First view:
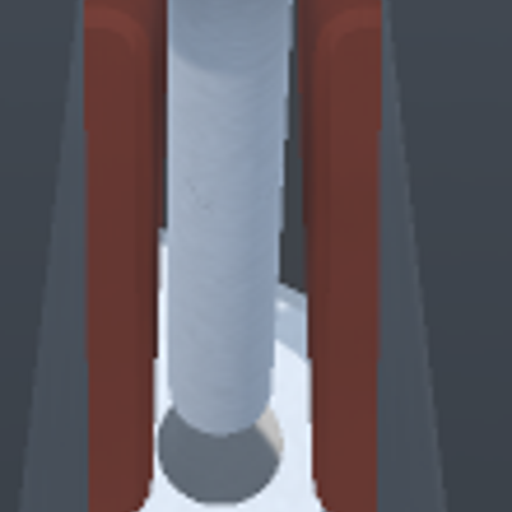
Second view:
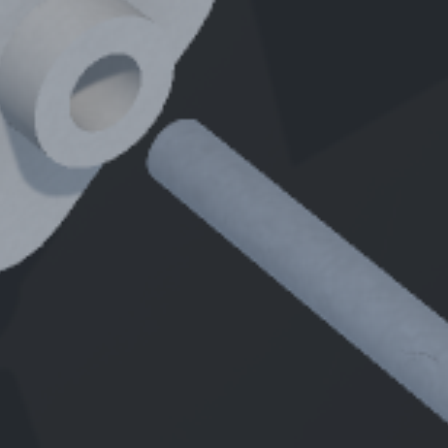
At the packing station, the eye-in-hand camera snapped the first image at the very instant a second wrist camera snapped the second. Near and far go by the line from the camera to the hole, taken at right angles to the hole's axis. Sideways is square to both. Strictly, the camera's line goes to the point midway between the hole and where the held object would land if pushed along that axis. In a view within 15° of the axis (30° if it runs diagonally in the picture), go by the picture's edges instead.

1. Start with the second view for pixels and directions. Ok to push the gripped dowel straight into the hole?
Yes. It's lined up and straight, so slide it straight in.
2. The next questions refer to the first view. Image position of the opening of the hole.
(219, 444)
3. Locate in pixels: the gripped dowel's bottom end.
(220, 384)
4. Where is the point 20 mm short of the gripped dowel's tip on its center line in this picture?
(224, 233)
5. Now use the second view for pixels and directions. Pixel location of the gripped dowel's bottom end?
(176, 150)
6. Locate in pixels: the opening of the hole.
(105, 92)
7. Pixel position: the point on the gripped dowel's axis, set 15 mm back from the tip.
(302, 253)
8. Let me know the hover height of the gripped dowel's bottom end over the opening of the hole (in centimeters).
0.88 cm
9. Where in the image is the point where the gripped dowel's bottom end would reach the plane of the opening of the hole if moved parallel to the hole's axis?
(105, 93)
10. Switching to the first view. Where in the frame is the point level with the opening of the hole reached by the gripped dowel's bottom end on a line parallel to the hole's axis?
(220, 444)
